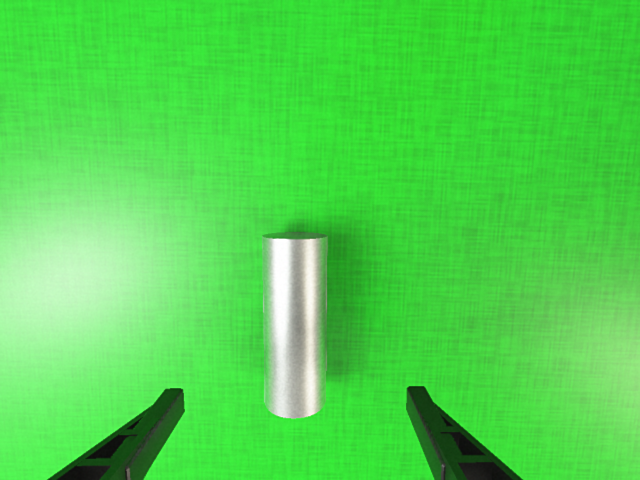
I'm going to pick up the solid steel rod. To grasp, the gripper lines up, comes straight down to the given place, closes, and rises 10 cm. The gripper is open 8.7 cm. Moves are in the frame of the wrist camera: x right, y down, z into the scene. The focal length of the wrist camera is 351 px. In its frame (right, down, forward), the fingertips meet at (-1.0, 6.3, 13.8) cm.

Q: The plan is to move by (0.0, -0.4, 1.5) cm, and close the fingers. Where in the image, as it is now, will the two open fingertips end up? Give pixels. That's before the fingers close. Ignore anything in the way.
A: (197, 375) and (397, 373)

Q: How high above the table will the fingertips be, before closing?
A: 2.3 cm

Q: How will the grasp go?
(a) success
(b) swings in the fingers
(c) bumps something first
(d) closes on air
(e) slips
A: e
